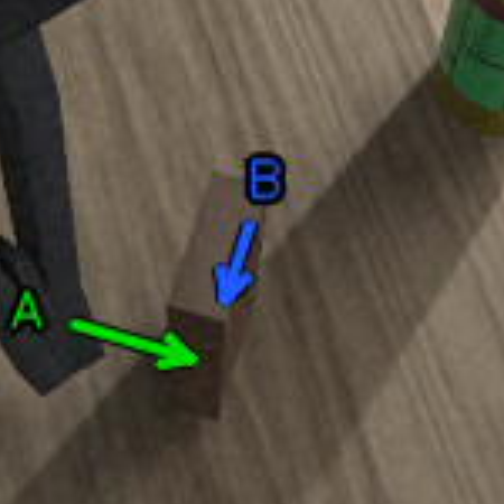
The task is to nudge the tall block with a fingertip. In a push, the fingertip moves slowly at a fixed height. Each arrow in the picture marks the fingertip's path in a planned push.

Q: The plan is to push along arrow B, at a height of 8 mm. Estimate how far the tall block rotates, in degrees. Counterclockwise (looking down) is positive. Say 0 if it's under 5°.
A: 0
